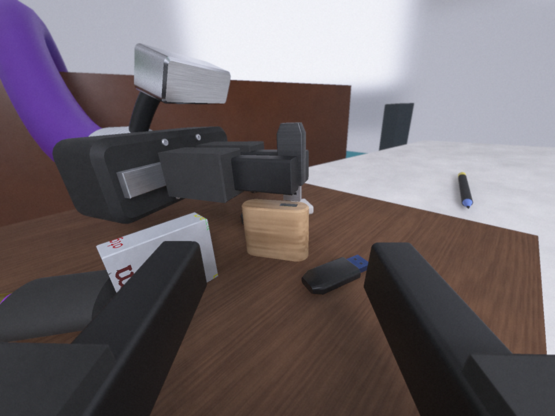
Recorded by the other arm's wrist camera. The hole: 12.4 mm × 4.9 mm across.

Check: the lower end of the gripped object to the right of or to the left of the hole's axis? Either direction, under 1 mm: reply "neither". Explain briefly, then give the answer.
Tip at [292, 199], hole at [288, 205]
Gap along the axis ≈ 4.1 mm
Pushed straight in, it lands at [292, 205]
Its miss has a component of 3.9 px right
Scale that way ≈ 1.42 px/mm
Offset = 3.9 / 1.42 = 2.7 mm
=> right

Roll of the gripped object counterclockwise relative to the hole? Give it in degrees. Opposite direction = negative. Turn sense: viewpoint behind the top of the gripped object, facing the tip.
-3

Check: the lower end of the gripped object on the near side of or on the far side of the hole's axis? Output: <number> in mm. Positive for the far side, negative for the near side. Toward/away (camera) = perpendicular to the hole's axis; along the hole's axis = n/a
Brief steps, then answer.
Tip at [292, 199], hole at [288, 205]
Gap along the axis ≈ 4.1 mm
Pushed straight in, it lands at [292, 205]
Its miss has a component of 0.4 px to the near side
Scale that way ≈ 0.54 px/mm
Offset = 0.4 / 0.54 = 0.7 mm
=> -0.7
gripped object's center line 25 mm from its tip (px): [291, 164]
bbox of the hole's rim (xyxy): [279, 203, 297, 206]
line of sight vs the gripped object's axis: 69°
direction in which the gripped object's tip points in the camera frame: [0.04, 0.92, 0.40]
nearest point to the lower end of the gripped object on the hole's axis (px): [288, 199]
